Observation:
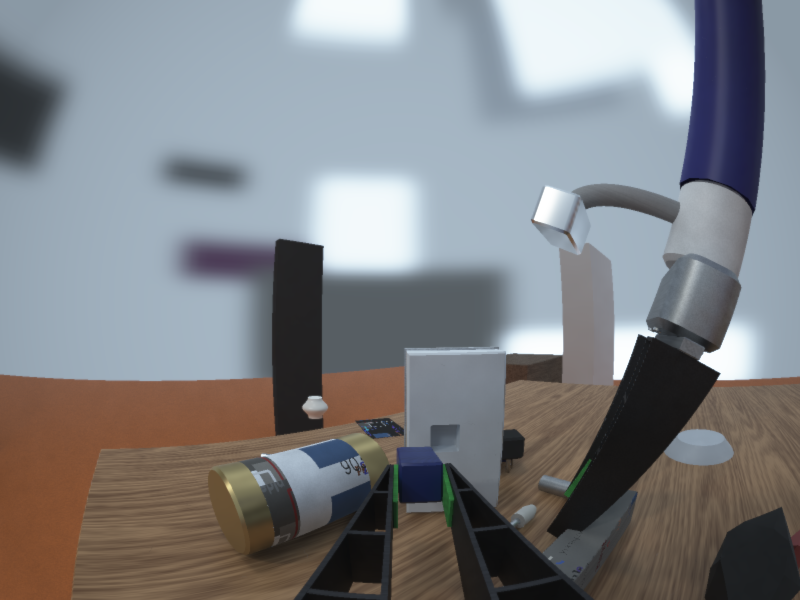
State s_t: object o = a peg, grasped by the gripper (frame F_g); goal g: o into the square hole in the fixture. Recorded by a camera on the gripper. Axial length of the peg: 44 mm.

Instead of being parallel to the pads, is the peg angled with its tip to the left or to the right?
left

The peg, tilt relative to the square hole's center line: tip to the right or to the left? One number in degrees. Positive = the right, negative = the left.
-4.6

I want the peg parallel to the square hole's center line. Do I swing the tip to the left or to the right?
right

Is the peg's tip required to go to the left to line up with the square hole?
no

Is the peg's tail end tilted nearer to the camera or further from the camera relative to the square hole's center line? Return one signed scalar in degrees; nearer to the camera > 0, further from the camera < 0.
+9.5

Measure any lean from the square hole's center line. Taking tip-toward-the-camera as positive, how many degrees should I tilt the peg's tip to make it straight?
9.5 degrees

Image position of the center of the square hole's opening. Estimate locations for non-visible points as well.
(445, 438)

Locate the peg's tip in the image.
(413, 463)

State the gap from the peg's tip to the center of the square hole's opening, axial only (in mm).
36.9 mm
